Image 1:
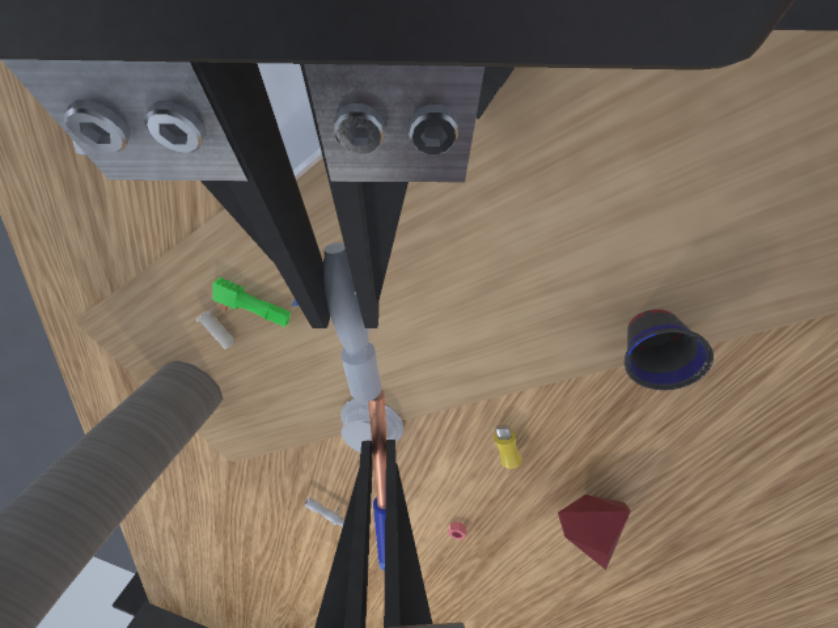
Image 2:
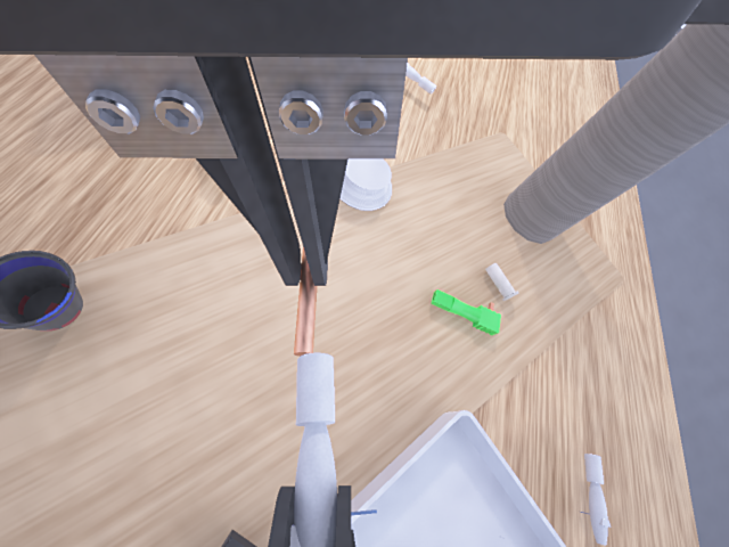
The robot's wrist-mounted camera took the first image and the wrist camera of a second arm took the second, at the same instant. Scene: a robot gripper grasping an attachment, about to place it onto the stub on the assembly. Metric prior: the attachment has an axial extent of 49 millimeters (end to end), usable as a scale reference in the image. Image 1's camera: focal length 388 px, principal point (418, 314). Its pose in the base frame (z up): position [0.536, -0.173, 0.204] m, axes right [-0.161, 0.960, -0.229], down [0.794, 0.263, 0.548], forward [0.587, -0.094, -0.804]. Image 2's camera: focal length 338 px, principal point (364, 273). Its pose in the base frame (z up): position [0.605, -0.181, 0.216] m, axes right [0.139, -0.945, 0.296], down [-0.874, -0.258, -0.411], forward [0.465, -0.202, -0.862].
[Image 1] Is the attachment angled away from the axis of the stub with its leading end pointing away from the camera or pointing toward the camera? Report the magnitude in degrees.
4° away
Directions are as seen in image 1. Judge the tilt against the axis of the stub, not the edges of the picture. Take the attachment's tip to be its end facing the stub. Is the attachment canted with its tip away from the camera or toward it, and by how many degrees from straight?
Tip away from the camera, 4°
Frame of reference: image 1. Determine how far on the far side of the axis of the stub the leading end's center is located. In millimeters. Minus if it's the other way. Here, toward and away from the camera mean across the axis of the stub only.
1.9
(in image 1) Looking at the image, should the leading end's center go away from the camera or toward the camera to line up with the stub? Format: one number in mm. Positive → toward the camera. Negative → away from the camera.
1.9
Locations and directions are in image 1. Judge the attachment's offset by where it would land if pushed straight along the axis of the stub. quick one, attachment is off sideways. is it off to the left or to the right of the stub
to the left
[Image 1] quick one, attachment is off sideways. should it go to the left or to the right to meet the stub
to the right
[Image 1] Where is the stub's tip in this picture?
(376, 394)
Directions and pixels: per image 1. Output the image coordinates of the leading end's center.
(366, 389)
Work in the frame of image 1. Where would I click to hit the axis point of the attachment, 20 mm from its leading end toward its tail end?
(355, 342)
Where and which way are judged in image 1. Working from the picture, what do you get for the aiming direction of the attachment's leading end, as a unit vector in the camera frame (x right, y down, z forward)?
[0.05, 0.77, 0.64]
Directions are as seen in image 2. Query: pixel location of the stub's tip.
(303, 354)
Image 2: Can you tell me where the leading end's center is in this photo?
(315, 358)
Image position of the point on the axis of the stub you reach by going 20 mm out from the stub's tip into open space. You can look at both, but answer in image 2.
(297, 439)
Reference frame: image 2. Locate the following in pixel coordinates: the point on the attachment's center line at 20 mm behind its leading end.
(315, 441)
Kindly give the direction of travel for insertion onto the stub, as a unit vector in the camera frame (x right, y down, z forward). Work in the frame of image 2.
[-0.01, -0.90, 0.44]
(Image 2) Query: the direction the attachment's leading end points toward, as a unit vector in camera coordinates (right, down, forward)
[-0.08, -0.86, 0.51]
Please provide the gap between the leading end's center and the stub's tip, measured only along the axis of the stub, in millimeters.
0.6
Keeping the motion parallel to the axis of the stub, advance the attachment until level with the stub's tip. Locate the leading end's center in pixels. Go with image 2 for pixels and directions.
(315, 355)
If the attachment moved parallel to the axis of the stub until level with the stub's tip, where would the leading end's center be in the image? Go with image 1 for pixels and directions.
(366, 391)
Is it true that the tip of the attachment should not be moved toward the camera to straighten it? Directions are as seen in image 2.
No
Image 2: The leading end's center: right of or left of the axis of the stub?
Right
